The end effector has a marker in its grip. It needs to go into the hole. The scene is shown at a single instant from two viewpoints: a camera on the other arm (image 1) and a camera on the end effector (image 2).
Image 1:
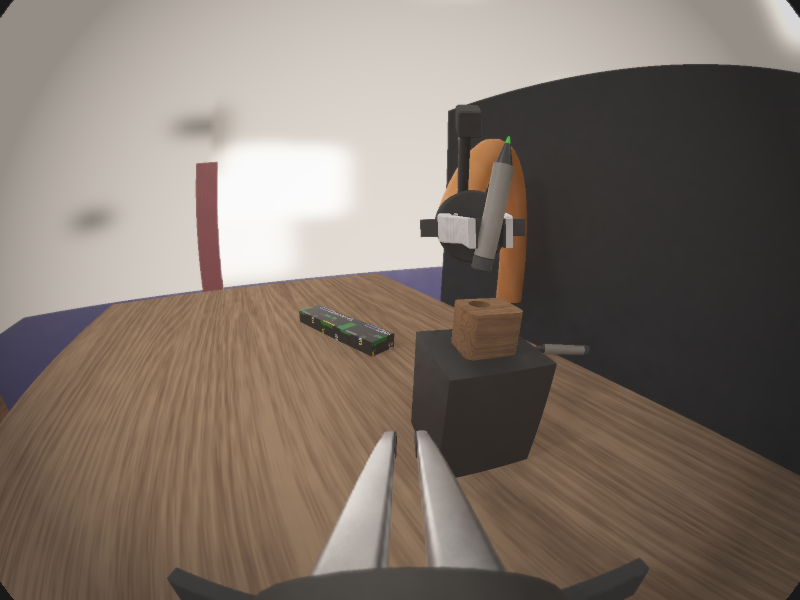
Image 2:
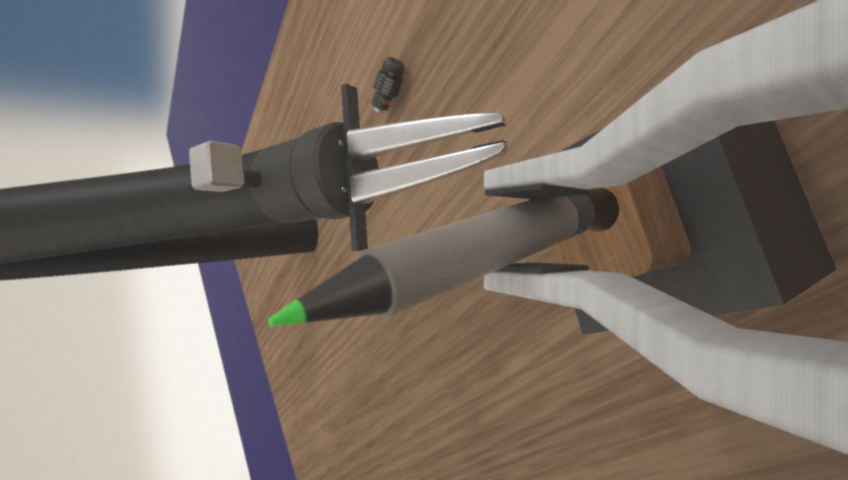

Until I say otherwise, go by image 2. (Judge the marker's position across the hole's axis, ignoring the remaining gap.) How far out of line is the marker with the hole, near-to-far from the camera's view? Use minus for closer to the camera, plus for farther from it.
-5.8 mm
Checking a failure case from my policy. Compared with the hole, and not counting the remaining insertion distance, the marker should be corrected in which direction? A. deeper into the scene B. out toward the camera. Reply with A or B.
A
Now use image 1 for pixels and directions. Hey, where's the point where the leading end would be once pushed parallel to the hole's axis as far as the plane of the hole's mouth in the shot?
[477, 301]
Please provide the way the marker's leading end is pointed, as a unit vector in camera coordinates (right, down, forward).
[-0.19, 0.94, 0.29]
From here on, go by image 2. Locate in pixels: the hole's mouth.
[597, 209]
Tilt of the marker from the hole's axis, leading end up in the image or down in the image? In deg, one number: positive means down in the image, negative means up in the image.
-9.2
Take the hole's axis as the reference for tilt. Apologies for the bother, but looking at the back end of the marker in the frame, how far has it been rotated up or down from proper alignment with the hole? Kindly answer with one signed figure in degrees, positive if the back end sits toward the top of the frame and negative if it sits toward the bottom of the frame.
-9.2°
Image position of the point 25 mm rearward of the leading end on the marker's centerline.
[527, 227]
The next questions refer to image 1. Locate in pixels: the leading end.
[481, 269]
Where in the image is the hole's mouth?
[479, 304]
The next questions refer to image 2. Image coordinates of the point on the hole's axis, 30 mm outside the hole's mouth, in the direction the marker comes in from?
[549, 213]
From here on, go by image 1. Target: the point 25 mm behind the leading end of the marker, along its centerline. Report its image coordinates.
[488, 237]
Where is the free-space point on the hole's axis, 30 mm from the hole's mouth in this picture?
[483, 264]
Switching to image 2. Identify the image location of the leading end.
[573, 210]
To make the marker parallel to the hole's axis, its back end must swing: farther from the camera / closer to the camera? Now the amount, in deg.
0.2° farther
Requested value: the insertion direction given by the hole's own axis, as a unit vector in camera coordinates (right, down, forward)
[0.77, -0.08, 0.63]
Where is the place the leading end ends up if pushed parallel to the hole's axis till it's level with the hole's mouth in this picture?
[612, 208]
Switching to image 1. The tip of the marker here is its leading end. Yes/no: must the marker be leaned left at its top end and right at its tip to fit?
yes
